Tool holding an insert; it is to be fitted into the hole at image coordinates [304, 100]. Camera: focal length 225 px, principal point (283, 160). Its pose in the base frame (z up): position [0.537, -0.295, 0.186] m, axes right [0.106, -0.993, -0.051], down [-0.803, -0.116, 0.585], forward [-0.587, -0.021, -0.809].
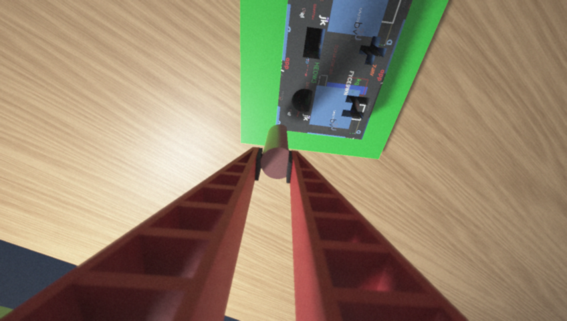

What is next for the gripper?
Tilt the insert's back end 3° to the left and 15° away from the viewer, pivoting on its tip. Move the insert 16.1 mm to the right and 20.7 mm toward the viewer. Then slide it straight in.
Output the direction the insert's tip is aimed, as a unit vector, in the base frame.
[-0.26, 0.03, -0.96]
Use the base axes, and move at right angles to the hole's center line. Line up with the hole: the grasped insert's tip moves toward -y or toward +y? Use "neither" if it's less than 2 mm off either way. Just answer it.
-y
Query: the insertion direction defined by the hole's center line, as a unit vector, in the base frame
[0.00, 0.00, -1.00]
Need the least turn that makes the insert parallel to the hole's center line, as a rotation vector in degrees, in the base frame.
[-2, -15, 0]
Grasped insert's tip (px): (279, 135)
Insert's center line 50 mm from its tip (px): (277, 161)
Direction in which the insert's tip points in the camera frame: [-0.01, -0.36, 0.93]
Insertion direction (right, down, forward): [0.05, -0.59, 0.81]
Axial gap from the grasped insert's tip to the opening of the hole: 14.1 mm
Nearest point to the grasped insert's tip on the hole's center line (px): (304, 109)
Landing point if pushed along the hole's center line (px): (280, 126)
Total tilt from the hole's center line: 15°
